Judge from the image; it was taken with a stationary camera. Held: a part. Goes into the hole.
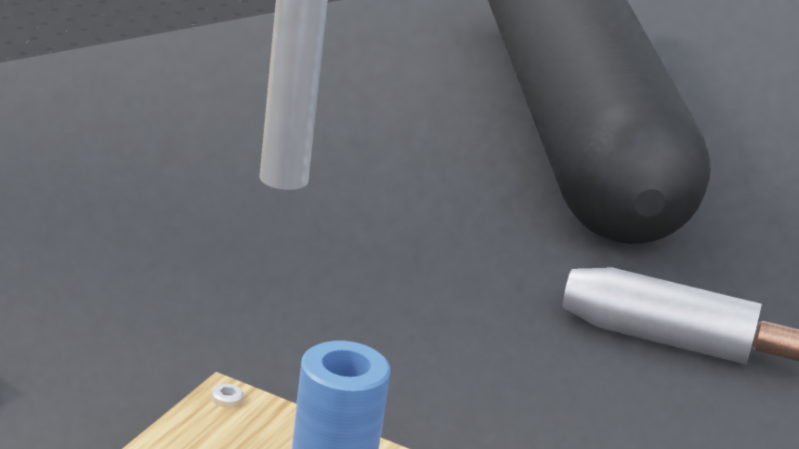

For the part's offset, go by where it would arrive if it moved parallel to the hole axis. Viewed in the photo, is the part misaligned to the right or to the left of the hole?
Left

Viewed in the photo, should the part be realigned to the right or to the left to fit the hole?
Right

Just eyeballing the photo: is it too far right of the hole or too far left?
It's too far left.

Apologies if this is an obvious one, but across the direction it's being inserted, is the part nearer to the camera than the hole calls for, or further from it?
further

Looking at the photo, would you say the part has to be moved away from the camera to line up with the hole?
No
